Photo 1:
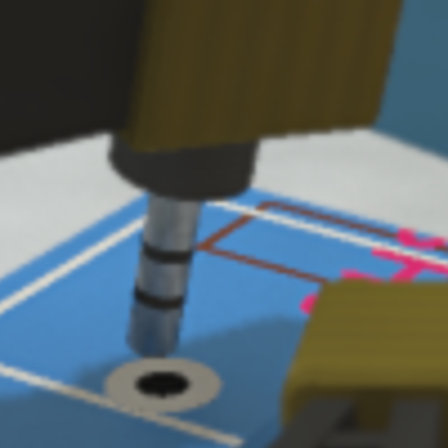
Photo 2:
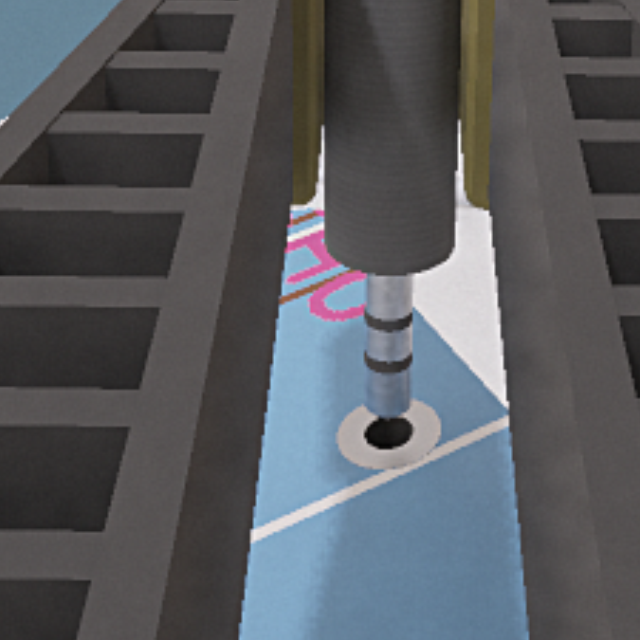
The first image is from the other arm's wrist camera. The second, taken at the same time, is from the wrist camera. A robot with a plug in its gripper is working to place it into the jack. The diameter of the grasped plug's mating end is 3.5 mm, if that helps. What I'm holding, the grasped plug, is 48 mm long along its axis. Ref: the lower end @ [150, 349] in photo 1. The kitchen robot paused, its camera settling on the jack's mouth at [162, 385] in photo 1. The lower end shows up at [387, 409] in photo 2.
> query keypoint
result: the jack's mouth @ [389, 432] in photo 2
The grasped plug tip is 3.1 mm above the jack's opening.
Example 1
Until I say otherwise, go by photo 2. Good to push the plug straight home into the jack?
No. Tilt the plug's back end 8.3° left and 5.3° toward the camera, pivoting on its lower end. Move the plug 1 mm away from the camera. Then slide it straight in.
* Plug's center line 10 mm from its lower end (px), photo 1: [171, 221]
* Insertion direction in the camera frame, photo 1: [-0.06, 0.87, 0.48]
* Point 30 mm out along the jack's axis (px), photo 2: [335, 93]
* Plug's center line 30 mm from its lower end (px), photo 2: [392, 37]
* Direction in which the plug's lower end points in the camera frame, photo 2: [-0.01, 0.94, 0.33]
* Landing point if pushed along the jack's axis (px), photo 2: [392, 441]
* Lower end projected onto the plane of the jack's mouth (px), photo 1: [151, 390]
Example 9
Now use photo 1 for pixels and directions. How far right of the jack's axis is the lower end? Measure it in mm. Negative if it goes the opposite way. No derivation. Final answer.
-1
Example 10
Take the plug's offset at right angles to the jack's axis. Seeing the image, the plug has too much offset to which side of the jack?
The left
